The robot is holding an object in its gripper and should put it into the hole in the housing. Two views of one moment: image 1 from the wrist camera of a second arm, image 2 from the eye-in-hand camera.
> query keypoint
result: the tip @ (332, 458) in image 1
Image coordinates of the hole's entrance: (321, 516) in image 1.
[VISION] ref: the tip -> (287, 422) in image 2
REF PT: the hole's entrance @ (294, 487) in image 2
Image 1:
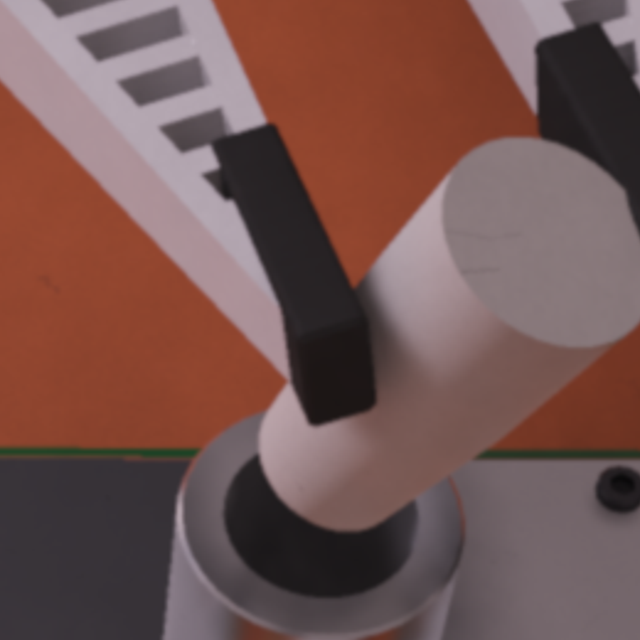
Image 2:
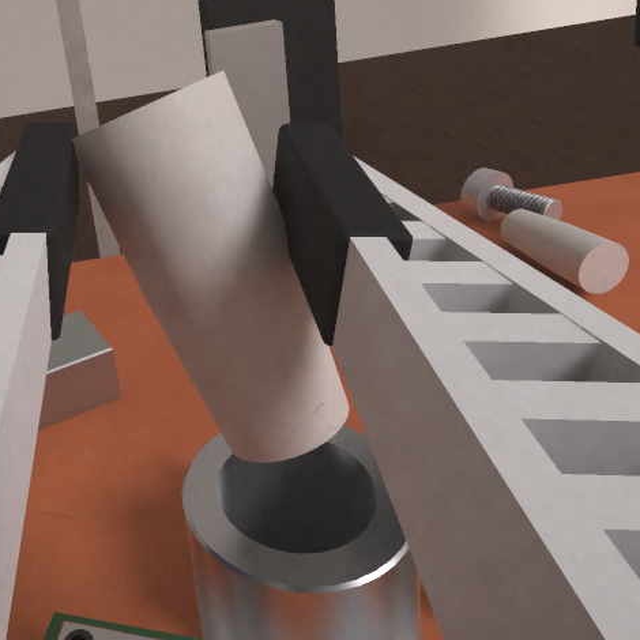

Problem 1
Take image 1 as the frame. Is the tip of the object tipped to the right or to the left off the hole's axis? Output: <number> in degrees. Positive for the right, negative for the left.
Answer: -20
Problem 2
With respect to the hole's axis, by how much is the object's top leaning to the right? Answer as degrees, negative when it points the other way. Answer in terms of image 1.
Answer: 20
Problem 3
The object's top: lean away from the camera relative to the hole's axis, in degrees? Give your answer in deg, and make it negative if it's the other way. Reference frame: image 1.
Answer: -4
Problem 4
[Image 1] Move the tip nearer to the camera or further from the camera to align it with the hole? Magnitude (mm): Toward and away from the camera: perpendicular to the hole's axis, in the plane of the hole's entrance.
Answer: 0.0 mm
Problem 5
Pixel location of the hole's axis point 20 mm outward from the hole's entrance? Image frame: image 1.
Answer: (342, 391)
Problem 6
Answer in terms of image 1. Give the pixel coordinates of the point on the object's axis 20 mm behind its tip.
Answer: (431, 359)
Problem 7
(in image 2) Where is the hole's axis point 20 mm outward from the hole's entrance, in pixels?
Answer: (281, 346)
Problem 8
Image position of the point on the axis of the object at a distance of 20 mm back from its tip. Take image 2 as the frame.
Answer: (218, 269)
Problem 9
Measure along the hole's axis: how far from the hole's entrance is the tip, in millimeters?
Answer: 9.5 mm
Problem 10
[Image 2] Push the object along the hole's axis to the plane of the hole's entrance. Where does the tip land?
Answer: (293, 487)
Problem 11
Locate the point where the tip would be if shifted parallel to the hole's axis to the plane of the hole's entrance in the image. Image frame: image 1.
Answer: (322, 516)
